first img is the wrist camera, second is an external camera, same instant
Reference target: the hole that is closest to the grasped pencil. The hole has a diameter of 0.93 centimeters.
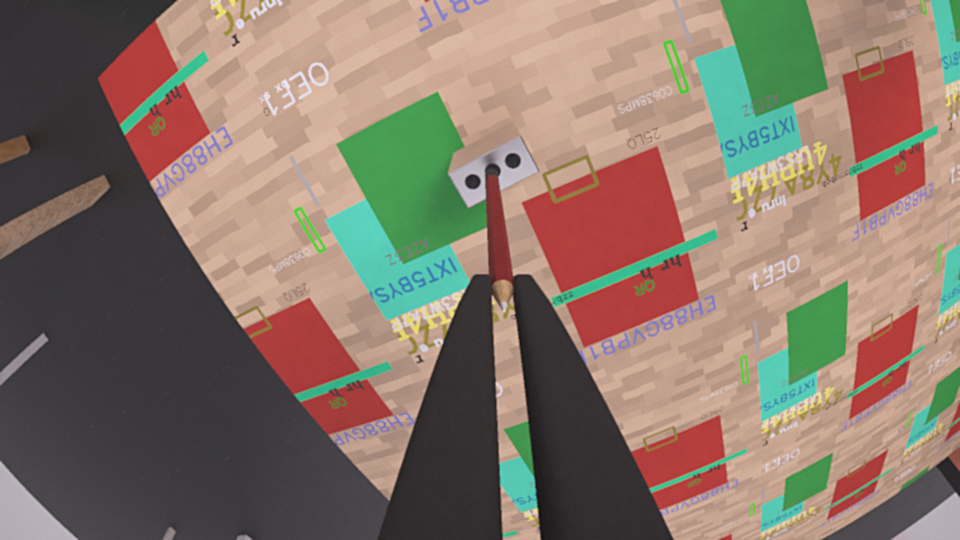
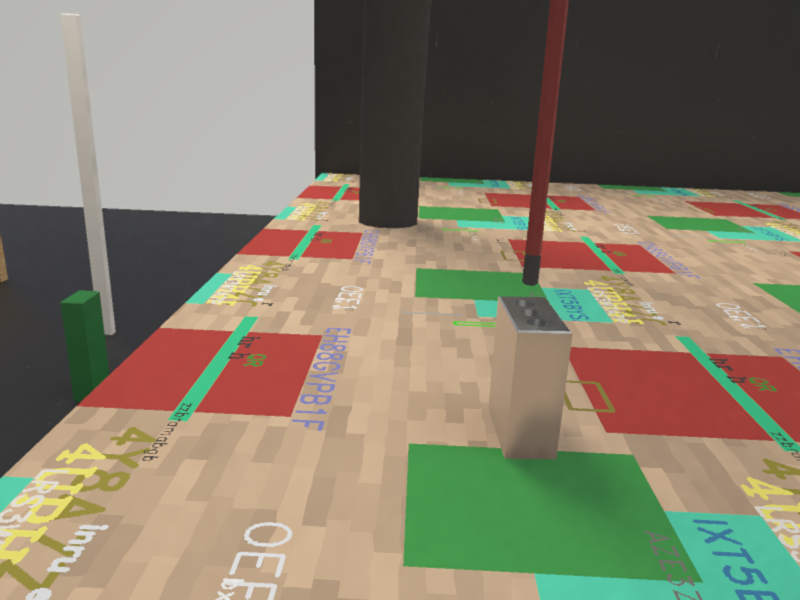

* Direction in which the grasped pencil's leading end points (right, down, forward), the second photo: [-0.04, 0.95, 0.32]
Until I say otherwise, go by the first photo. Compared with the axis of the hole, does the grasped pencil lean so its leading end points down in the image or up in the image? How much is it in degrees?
0°
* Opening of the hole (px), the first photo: (492, 171)
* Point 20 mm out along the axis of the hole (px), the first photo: (493, 180)
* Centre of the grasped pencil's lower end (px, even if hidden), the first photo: (491, 174)
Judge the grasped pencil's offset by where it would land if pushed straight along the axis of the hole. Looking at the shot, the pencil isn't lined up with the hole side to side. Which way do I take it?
Right
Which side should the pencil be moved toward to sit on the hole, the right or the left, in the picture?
right
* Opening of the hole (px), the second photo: (530, 312)
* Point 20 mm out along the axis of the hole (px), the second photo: (535, 270)
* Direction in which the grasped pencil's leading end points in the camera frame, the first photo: [0.00, -0.43, 0.90]
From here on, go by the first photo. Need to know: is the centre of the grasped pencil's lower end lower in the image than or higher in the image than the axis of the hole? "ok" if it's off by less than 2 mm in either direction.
ok
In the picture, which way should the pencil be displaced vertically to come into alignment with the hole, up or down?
Down
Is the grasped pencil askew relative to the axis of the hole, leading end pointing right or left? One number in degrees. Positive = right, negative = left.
0
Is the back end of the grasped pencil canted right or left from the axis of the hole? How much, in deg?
0°
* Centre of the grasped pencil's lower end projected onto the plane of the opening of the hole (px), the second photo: (526, 312)
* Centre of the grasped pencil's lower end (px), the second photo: (529, 284)
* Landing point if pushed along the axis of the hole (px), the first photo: (490, 168)
